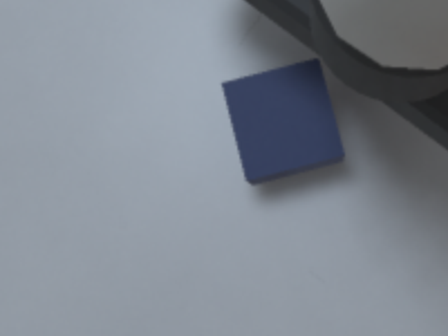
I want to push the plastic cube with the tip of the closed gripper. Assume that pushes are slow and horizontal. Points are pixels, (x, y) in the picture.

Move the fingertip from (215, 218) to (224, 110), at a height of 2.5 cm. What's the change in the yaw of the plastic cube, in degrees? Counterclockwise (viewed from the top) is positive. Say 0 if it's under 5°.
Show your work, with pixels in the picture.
In the picture, it goes mostly up.
The center of mass is at (284, 123).
The push's line passes left of the center of mass.
Pushing up, left of the center of mass, turns it clockwise.
Answer: -32
